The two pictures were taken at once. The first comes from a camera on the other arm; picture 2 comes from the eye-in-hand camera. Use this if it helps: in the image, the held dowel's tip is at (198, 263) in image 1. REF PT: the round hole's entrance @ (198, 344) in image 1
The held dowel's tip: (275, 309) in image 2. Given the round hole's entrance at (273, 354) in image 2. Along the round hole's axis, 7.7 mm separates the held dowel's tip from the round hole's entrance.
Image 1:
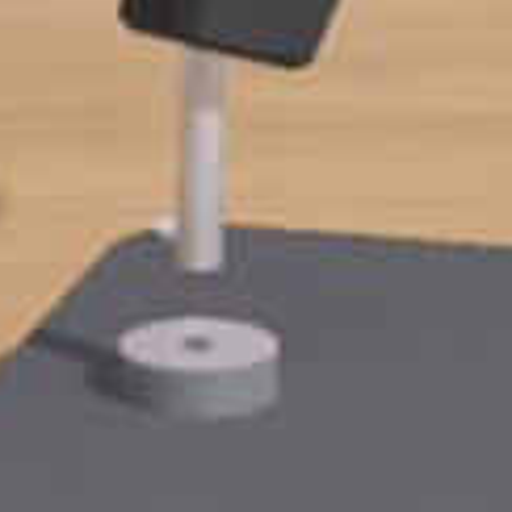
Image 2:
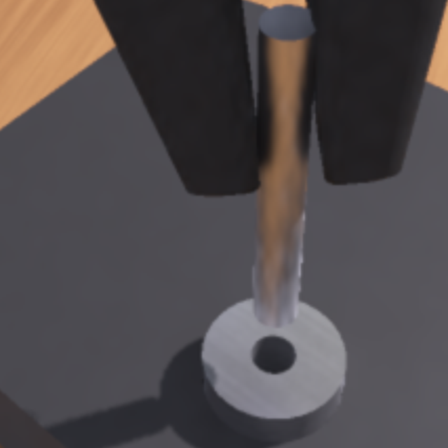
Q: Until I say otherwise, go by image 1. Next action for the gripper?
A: It's lined up and straight, so slide it straight in.
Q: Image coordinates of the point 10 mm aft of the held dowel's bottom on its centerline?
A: (201, 155)
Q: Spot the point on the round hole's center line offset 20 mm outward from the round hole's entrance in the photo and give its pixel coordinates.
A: (201, 130)
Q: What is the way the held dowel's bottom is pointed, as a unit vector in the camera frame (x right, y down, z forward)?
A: [0.01, 0.93, 0.37]
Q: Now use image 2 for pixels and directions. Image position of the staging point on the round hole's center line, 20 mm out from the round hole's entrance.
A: (278, 223)
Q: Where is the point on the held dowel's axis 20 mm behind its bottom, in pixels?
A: (282, 159)
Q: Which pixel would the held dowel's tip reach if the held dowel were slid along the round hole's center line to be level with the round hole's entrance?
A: (273, 354)
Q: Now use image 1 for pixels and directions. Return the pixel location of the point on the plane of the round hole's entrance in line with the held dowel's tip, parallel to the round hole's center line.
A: (198, 344)
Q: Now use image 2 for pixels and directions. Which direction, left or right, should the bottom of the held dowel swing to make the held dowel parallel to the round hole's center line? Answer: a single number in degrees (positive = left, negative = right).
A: 0
